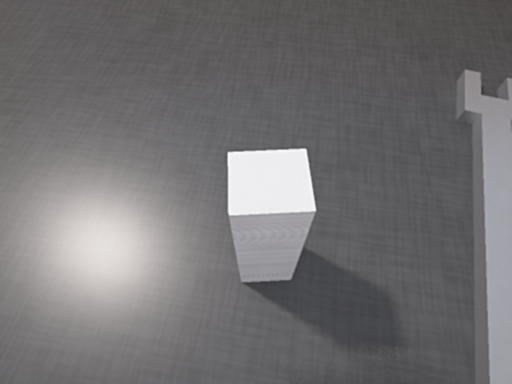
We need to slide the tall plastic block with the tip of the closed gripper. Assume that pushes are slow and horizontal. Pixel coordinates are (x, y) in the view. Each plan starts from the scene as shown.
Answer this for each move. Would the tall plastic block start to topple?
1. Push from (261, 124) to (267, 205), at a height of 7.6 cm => Yes.
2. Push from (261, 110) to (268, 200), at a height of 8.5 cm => Yes.
